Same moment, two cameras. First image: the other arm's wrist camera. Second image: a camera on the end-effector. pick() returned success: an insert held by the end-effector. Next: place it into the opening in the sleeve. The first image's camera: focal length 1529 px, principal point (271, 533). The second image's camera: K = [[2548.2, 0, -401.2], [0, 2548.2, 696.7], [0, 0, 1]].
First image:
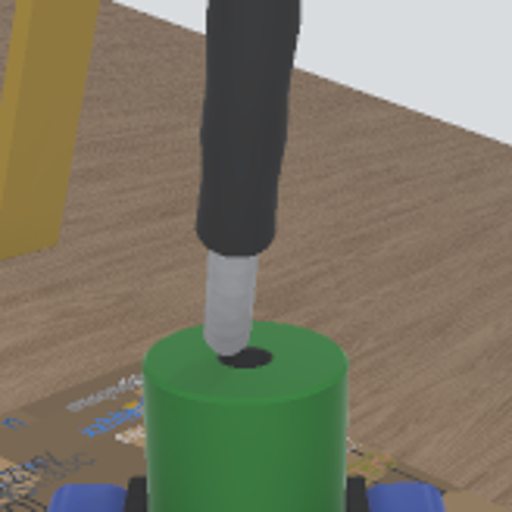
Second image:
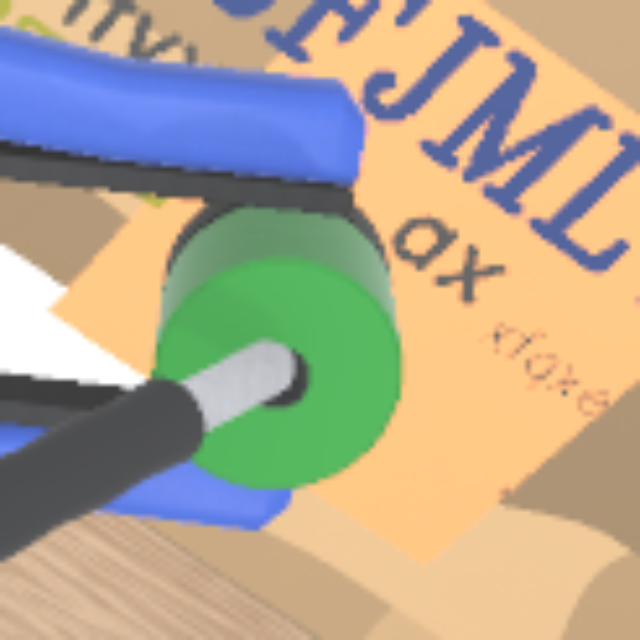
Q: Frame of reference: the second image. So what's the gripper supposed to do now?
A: Swing the insert's rear end 31° right, pivoting on its tip. Move the insert 1.6 mm away from the camera. Then slide it straight in.
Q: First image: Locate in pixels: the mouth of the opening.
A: (245, 357)
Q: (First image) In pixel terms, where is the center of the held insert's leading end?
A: (226, 342)
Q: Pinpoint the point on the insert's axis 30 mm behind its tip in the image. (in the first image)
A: (249, 69)
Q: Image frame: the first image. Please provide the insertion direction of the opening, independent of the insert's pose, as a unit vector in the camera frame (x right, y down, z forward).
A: [0.00, 0.87, 0.49]
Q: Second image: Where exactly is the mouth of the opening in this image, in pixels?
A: (276, 378)
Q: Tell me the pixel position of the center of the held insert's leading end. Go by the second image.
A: (277, 362)
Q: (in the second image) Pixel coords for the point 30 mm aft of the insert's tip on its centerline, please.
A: (29, 492)
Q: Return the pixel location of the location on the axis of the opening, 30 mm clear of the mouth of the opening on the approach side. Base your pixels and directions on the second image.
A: (277, 536)
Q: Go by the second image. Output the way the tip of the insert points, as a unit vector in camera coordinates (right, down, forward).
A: [0.69, -0.36, 0.63]
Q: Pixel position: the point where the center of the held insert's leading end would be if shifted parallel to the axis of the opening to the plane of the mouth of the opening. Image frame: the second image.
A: (277, 356)
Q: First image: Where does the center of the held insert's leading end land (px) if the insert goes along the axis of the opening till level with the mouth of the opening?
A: (226, 358)
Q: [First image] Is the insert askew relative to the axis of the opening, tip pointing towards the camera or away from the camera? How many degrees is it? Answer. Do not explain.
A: away, 30°
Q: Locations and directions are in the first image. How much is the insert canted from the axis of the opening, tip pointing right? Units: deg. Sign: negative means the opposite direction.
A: -4
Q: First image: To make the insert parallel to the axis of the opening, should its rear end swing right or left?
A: left
